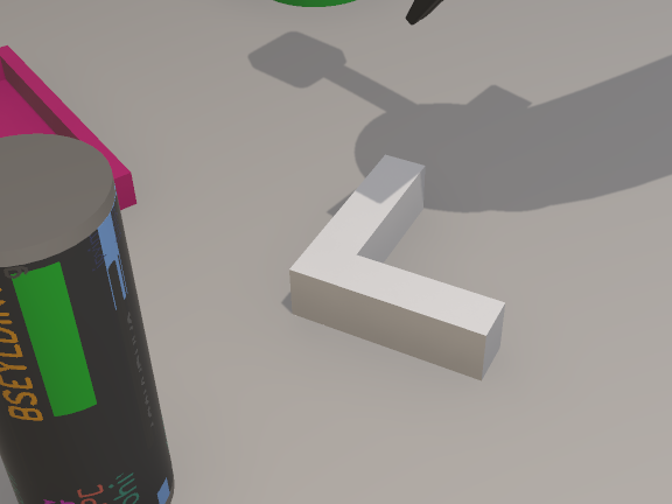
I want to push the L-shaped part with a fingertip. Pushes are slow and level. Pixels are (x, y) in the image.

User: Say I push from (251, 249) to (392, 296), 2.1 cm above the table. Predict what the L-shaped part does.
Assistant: It slides, and turns counterclockwise by about 40° (seen from above).
